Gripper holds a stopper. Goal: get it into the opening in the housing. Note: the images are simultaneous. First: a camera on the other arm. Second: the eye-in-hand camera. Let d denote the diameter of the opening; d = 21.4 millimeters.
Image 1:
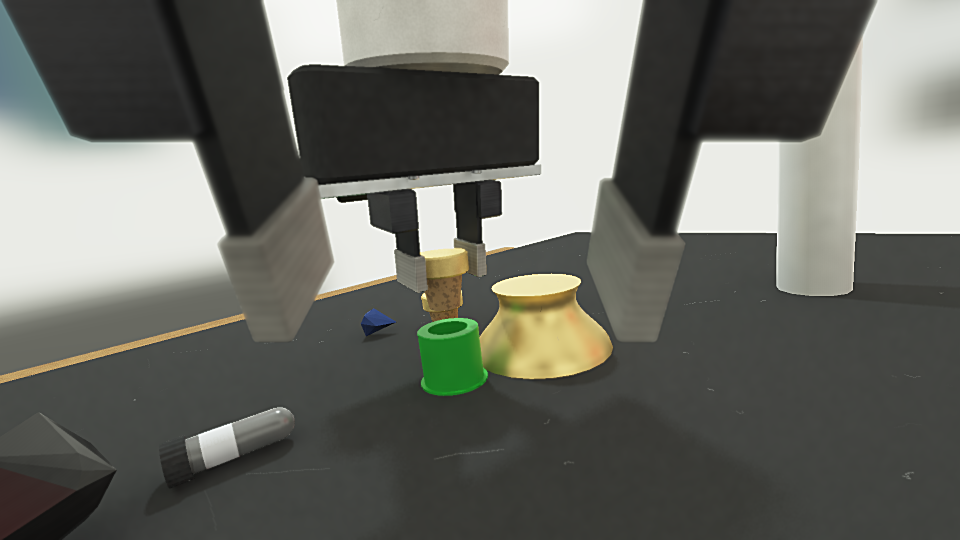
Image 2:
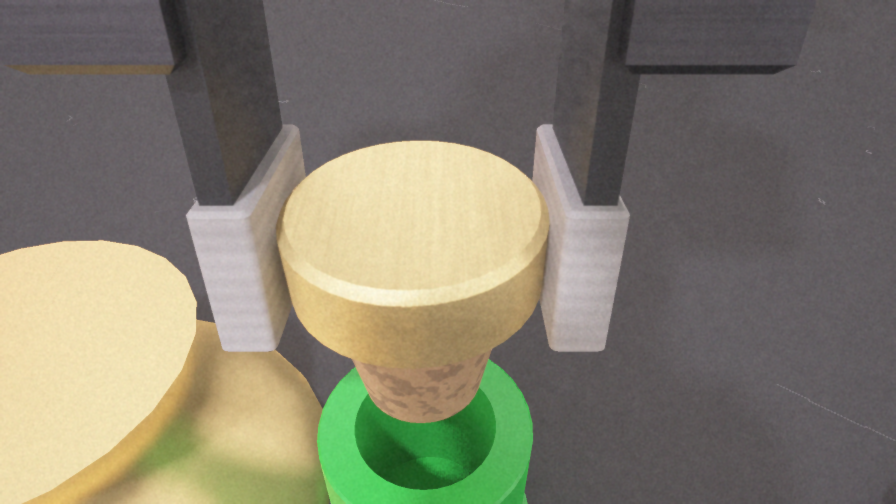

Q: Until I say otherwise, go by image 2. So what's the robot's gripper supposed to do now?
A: It's lined up and straight, so push it straight in.
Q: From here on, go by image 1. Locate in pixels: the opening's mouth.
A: [447, 327]
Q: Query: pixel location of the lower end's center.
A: [444, 306]
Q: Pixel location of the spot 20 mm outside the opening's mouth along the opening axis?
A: [442, 291]
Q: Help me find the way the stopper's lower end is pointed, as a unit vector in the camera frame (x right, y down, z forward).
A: [0.09, 0.98, 0.20]
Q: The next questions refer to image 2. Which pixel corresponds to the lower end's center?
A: [423, 373]
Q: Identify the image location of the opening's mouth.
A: [425, 422]
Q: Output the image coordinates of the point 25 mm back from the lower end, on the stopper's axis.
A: [414, 230]
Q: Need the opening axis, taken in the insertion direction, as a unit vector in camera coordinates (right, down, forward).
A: [0.00, 0.76, 0.65]
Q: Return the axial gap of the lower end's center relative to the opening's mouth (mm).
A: 11.8 mm
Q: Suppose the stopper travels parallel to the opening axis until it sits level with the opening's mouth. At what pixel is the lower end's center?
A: [425, 422]
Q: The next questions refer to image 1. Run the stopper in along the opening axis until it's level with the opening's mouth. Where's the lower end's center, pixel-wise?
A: [447, 327]
